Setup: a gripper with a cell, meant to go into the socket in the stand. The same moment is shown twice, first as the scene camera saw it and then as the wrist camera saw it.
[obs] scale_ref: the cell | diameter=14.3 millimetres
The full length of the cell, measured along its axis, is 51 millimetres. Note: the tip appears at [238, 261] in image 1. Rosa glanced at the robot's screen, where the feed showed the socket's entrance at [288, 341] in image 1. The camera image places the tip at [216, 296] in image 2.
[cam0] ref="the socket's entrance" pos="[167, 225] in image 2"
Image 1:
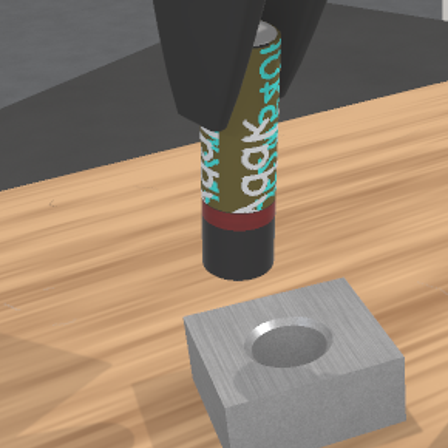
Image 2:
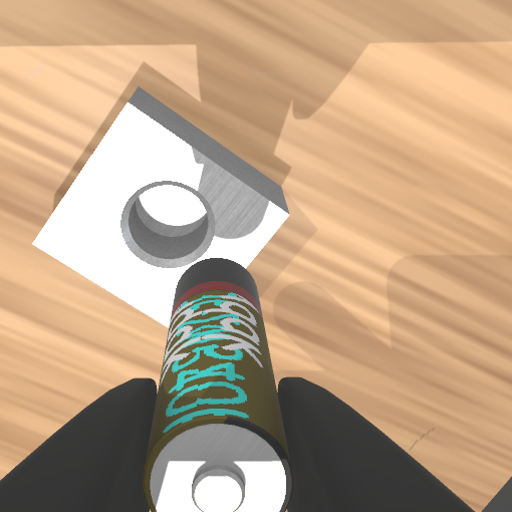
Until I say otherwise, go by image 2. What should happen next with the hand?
Swing the cell's back end 8.0 degrees farther from the camera, pivoting on its tip. Move the cell 10.3 mm left and 1.9 mm closer to the camera. Then slide it straight in.
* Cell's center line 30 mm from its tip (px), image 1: [239, 131]
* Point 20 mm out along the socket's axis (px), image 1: [281, 264]
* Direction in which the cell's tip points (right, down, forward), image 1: [-0.13, 0.83, 0.55]
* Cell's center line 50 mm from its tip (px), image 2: [218, 486]
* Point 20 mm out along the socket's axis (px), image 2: [159, 268]
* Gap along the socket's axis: 25.2 mm
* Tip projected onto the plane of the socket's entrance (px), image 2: [216, 238]
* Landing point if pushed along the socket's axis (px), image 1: [250, 361]

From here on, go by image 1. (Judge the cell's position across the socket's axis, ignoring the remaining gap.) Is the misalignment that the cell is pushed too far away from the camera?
No

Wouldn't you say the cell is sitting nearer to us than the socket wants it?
Yes
